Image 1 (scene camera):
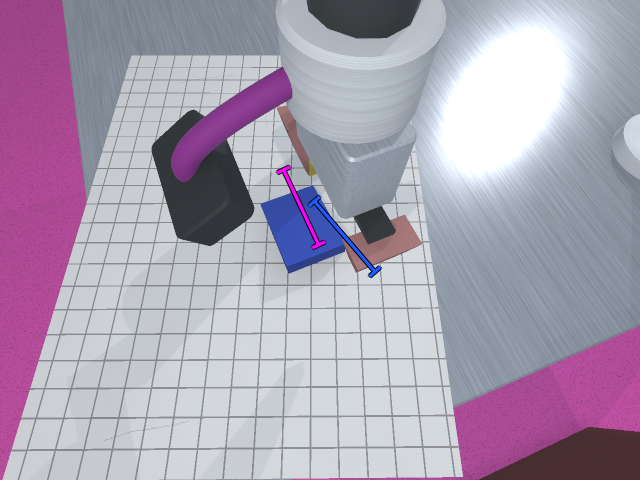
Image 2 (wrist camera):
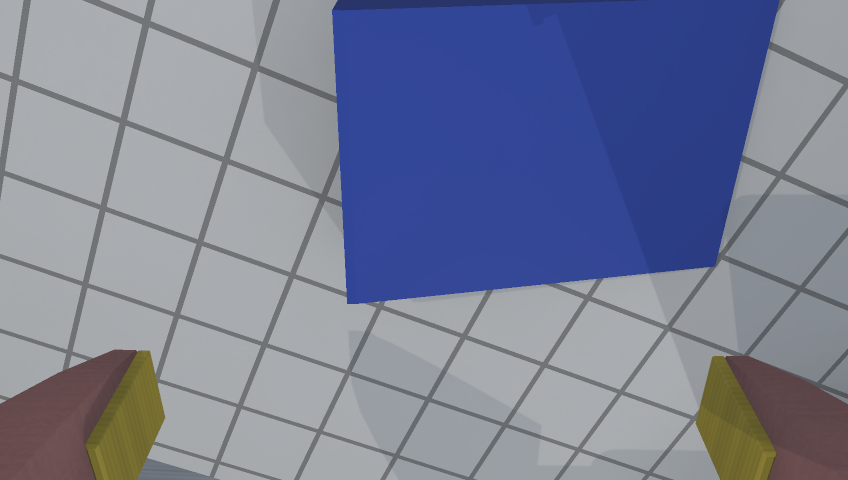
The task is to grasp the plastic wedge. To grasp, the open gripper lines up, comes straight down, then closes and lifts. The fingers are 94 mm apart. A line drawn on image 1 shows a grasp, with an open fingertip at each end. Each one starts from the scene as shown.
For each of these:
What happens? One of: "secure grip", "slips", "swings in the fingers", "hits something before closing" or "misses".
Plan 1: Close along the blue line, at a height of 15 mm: slips
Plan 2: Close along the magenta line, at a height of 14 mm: hits something before closing
